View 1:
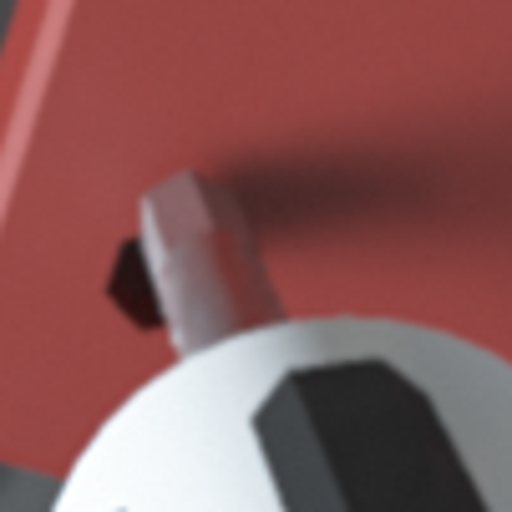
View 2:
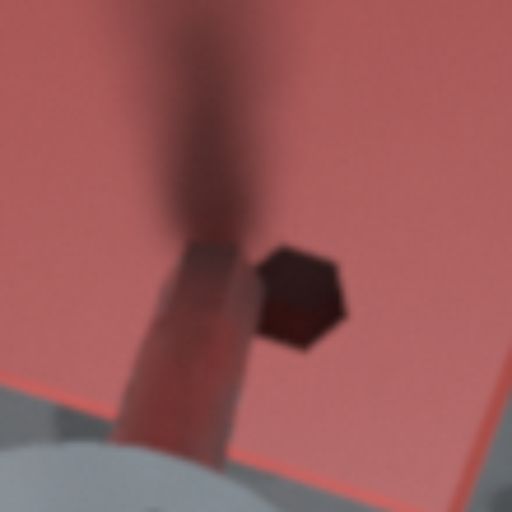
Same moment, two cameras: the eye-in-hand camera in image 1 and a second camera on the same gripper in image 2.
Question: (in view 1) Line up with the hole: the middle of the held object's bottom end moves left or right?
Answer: Left
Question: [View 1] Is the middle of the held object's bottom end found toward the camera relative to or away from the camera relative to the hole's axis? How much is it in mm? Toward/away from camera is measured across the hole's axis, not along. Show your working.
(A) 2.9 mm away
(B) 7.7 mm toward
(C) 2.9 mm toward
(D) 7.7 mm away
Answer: View 1: tip at (187, 215), hole at (159, 280)
View 2: tip at (214, 284), hole at (293, 298)
Let g be the gap along the axis, d the offset away from view 1's camera, and s the offset to the right in view 1
s ≈ 2.2 mm
In view 1 it looks -2.4 mm out along the axis: 0.32 g + 0.95 d - 0.02 s = -2.4
In view 2 it looks 0.0 mm out along the axis: 0.33 g - 0.47 d - 0.82 s = 0.0
Solving: g = 1.3 mm, d = -2.9 mm
=> C
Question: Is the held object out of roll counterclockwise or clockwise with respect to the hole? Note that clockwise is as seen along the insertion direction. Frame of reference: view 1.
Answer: Counterclockwise
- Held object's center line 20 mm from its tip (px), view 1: (242, 358)
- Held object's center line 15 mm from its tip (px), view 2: (181, 401)
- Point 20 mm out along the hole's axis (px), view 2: (259, 462)
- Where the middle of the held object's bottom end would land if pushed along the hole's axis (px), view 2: (216, 274)
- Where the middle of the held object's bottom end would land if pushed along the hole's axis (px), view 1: (184, 207)
